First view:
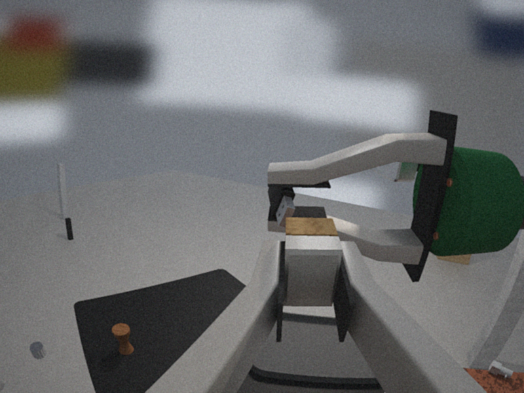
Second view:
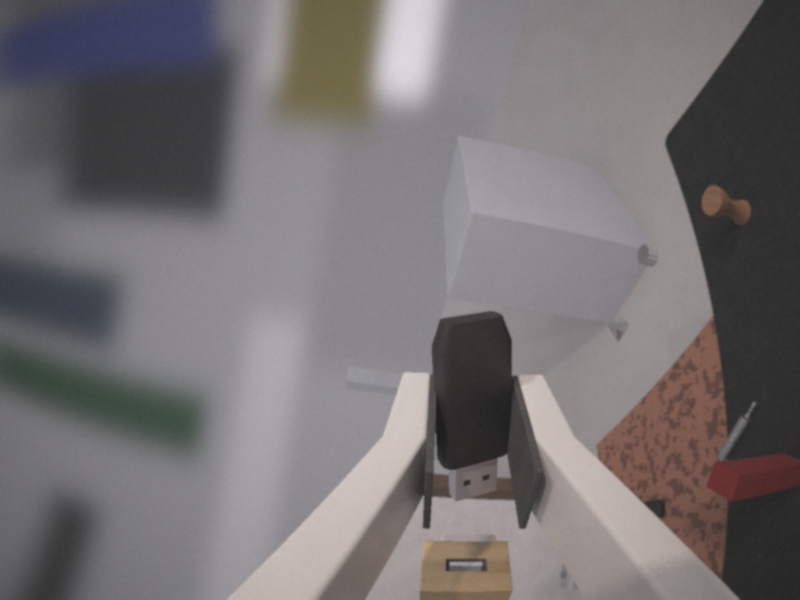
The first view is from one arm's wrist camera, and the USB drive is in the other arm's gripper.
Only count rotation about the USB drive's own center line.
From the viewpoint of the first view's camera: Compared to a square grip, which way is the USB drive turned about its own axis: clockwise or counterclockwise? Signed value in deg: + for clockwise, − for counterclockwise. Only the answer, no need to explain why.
20
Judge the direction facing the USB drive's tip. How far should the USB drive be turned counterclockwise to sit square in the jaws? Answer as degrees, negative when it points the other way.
20
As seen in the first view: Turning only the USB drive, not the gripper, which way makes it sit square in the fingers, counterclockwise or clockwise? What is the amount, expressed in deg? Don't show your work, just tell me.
counterclockwise, 20 degrees
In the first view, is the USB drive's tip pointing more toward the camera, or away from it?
toward
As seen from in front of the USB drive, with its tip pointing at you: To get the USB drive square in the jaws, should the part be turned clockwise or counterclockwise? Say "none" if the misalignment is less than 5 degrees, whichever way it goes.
counterclockwise
